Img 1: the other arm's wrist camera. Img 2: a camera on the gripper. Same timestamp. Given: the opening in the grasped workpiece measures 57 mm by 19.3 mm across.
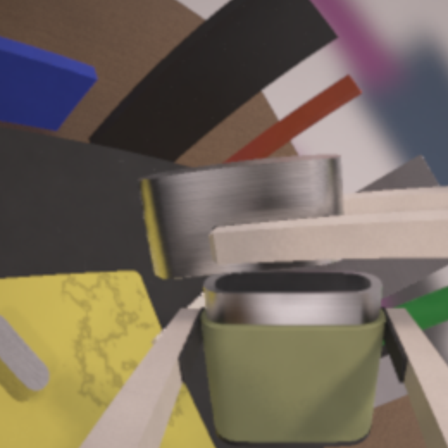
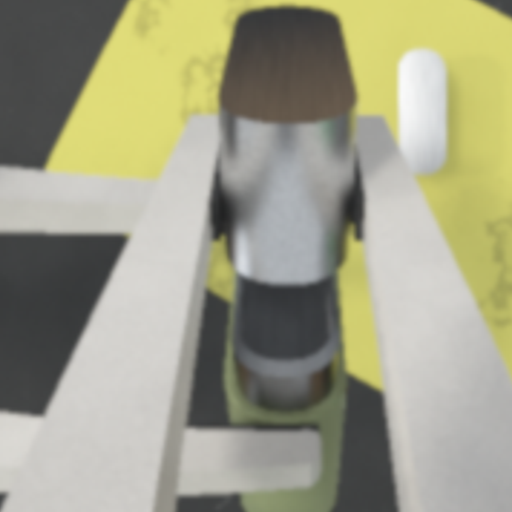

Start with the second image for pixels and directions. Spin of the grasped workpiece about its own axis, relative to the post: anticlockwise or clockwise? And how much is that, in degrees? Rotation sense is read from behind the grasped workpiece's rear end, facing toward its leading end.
0.0°
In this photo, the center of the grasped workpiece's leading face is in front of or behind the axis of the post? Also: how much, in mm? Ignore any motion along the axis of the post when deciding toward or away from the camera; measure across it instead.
13.7 mm behind
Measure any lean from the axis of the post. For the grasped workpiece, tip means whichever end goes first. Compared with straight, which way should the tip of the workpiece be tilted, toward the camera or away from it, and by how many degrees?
Away from the camera, 4.7°
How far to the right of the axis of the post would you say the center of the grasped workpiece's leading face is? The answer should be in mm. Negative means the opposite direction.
+0.6
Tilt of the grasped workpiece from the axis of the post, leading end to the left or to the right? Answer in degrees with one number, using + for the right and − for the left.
-0.6
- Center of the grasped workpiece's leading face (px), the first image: [248, 260]
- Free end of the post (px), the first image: [292, 281]
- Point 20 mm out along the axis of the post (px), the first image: [292, 219]
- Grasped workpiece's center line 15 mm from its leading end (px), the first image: [242, 212]
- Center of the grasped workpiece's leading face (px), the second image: [287, 189]
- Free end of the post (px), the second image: [285, 260]
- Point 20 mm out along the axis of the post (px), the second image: [284, 177]
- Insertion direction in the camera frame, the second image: [0.00, 0.86, 0.52]
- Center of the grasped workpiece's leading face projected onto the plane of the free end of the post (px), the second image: [287, 216]
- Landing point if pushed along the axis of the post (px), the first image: [249, 281]
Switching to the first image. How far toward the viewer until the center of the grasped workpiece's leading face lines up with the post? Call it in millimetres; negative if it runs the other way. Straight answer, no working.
+1.2
